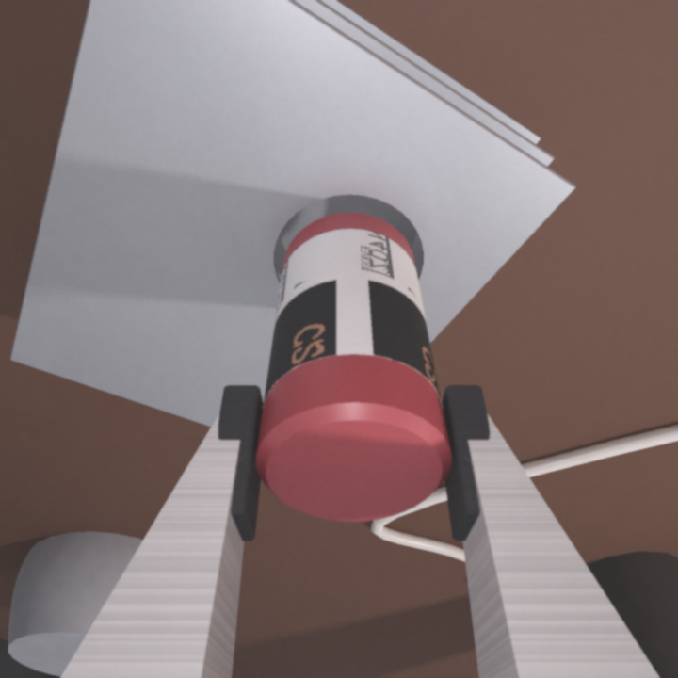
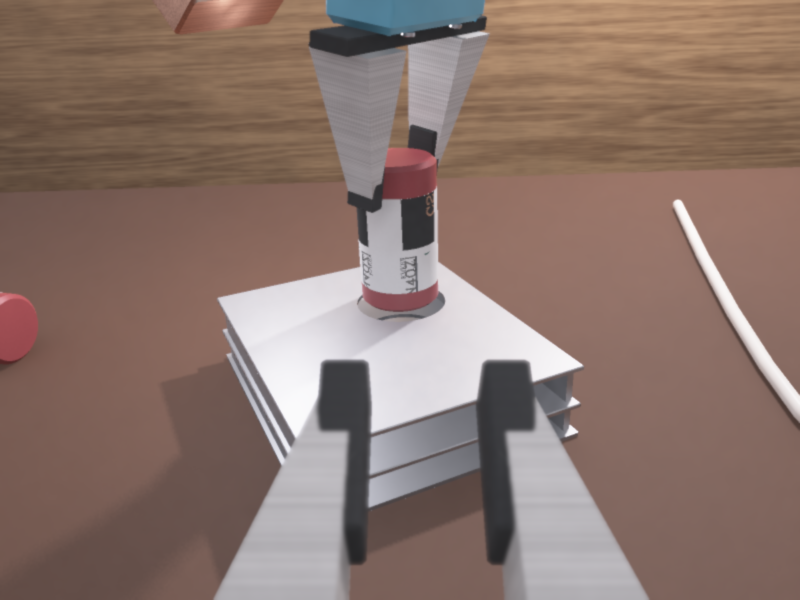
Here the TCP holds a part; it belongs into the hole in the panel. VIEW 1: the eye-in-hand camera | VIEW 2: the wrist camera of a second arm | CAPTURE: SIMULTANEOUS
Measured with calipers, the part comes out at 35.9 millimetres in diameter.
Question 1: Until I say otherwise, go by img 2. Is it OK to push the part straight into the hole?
Yes. It's lined up and straight, so guide it straight in.
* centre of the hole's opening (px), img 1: (348,264)
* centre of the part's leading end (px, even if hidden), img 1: (348,267)
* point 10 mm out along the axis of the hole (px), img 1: (349,285)
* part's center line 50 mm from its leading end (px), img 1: (352,405)
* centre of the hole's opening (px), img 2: (401,301)
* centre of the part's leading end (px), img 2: (400,296)
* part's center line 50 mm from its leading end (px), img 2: (396,195)
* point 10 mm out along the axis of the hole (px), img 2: (400,282)
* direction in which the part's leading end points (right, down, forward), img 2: [0.03, 0.90, 0.44]
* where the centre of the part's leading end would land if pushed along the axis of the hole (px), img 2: (400,301)
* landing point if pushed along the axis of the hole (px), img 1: (348,263)
